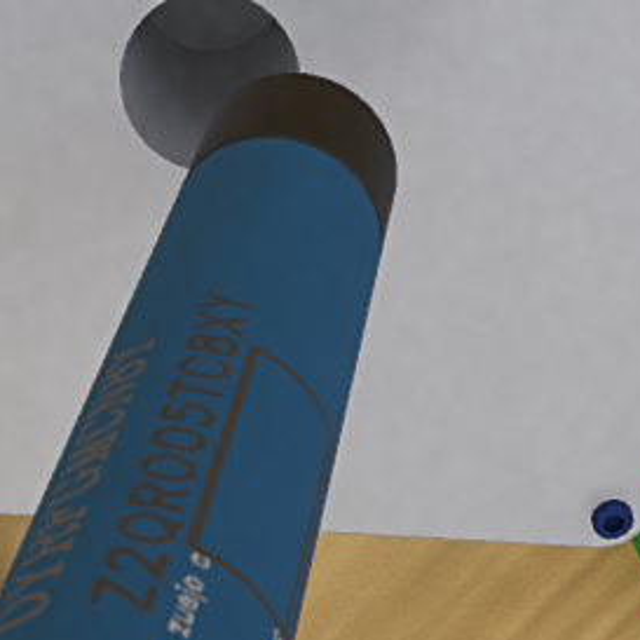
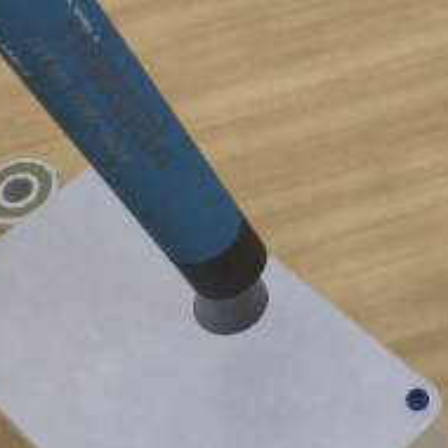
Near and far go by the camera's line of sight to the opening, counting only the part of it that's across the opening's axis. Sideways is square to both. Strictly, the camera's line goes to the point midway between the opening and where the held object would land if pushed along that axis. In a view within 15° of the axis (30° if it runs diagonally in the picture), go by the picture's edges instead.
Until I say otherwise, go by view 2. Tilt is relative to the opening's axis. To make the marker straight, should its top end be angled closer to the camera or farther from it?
It should be angled closer to the camera.
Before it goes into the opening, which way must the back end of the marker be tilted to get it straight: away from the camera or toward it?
The back end must be tilted 9° toward the camera.
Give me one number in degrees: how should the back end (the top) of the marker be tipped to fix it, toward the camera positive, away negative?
+9°
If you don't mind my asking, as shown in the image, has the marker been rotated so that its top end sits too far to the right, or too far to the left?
Its top end sits 6° too far to the left.
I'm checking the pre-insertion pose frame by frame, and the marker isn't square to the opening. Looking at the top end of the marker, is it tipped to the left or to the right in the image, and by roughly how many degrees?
To the left, about 6°
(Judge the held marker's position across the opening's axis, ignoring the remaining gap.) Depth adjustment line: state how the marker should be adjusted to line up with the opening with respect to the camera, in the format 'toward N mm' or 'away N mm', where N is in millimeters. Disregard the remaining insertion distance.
away 7 mm
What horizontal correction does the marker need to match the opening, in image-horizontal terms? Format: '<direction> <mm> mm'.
left 4 mm
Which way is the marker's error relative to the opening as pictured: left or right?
Right
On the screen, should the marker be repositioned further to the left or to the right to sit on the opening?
It should be repositioned further to the left.
